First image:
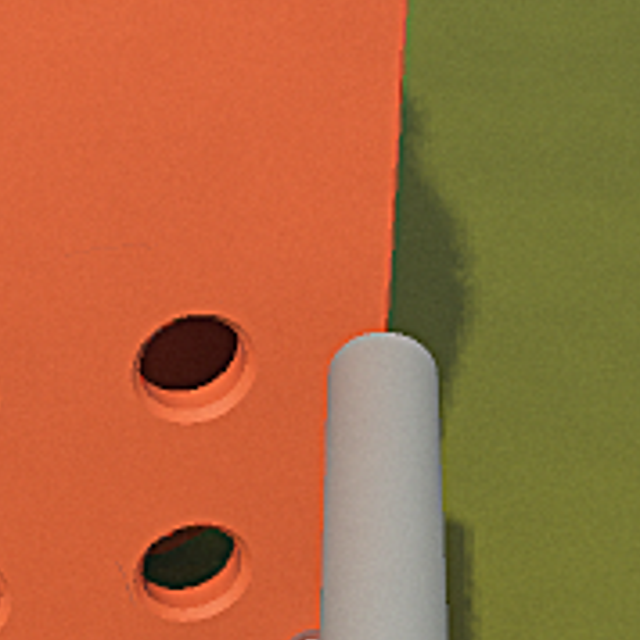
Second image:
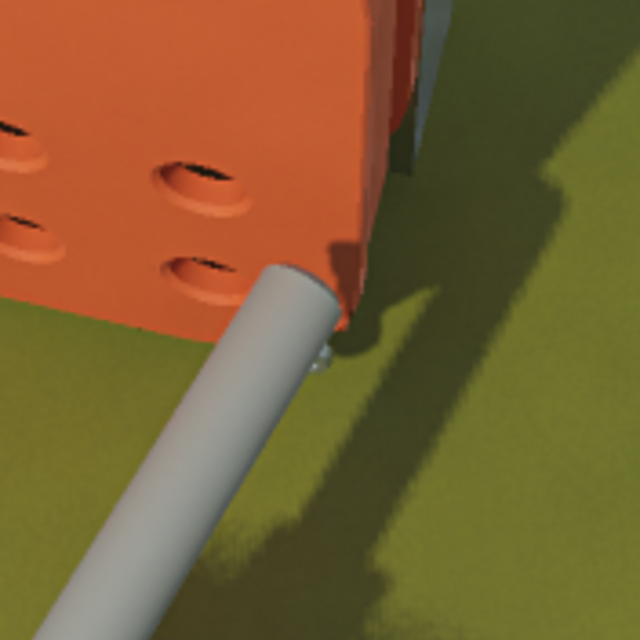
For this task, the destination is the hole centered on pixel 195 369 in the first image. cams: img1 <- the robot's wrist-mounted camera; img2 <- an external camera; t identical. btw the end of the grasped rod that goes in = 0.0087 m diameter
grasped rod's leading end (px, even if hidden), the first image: [382, 371]
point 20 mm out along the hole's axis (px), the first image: [252, 507]
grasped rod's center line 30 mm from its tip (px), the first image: [383, 608]
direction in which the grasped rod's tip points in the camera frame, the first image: [0.00, -0.58, 0.82]
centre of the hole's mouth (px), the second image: [201, 190]
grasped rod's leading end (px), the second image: [307, 285]
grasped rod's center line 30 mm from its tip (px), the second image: [140, 559]
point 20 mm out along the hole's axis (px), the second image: [145, 376]
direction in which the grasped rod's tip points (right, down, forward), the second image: [0.48, -0.71, 0.51]
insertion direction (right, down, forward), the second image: [0.22, -0.79, 0.57]
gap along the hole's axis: 0.0090 m
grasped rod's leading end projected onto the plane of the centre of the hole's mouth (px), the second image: [329, 201]
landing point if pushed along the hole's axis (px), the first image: [352, 314]
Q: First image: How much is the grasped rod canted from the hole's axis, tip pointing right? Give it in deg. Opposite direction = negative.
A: +15
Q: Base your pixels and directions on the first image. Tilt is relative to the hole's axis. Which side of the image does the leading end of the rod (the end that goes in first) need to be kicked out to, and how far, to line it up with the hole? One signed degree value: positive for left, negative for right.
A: 15°
